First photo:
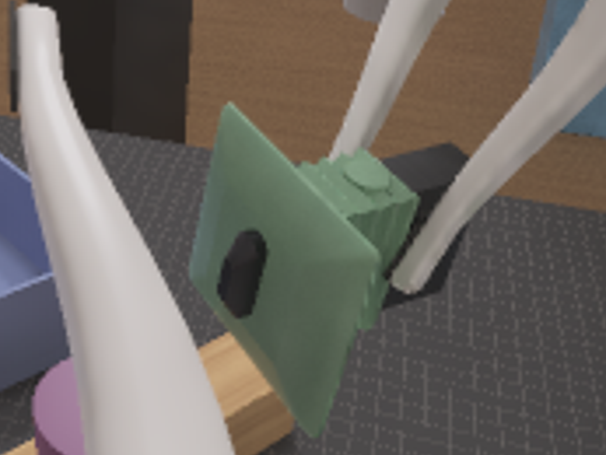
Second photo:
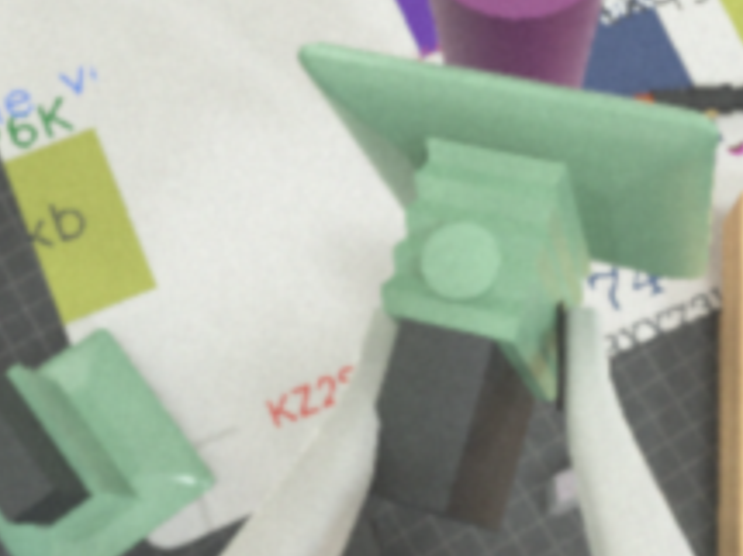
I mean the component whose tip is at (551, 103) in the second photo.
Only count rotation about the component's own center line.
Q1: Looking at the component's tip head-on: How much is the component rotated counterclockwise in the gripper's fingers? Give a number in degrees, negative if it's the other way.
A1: -7

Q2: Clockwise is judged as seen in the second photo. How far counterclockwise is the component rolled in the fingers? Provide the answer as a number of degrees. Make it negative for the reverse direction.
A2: 7

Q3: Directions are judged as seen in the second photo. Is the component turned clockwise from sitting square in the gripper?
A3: no

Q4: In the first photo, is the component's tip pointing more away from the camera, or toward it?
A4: toward
